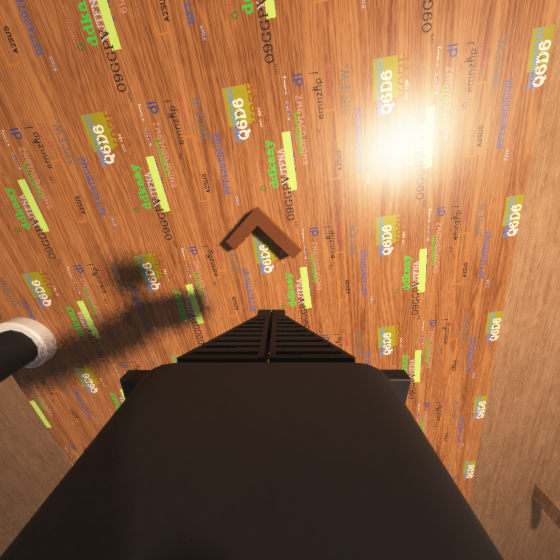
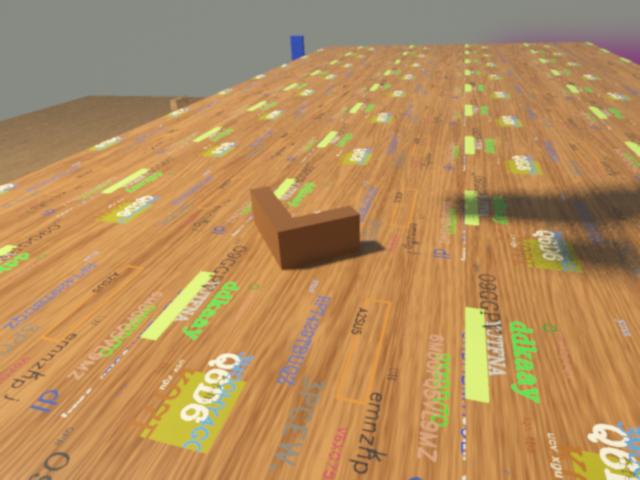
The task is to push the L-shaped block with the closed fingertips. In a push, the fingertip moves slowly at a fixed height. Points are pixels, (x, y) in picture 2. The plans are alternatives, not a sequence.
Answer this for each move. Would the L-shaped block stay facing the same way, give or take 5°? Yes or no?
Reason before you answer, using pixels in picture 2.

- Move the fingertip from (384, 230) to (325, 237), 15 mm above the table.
Center of mass: (292, 228)
Looking along the push, its line passes 19 mm left of the center of mass.
Pushing on the left turns it clockwise.
Answer: No

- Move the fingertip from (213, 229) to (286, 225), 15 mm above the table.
Center of mass: (292, 228)
Looking along the push, its line passes 8 mm left of the center of mass.
Pushing on the left turns it clockwise.
Answer: No

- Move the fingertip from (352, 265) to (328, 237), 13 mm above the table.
Center of mass: (292, 228)
Looking along the push, its line passes 21 mm right of the center of mass.
Pushing on the right turns it counterclockwise.
Answer: No
